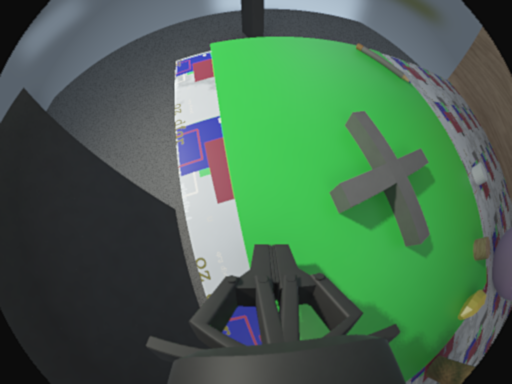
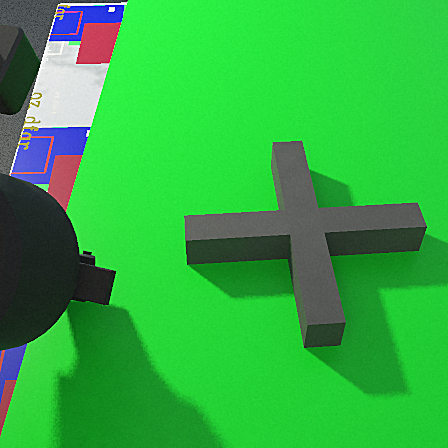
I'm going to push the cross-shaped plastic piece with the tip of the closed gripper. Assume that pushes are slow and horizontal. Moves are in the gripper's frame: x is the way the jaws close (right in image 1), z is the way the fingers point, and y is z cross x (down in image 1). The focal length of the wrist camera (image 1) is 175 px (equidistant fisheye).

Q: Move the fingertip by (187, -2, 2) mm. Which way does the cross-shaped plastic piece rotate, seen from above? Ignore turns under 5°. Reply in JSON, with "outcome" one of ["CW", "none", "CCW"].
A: {"outcome": "CCW"}

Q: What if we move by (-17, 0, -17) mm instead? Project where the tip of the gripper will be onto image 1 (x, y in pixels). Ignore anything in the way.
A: (244, 271)

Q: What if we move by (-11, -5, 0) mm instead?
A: (254, 248)

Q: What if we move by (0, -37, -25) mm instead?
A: (278, 226)
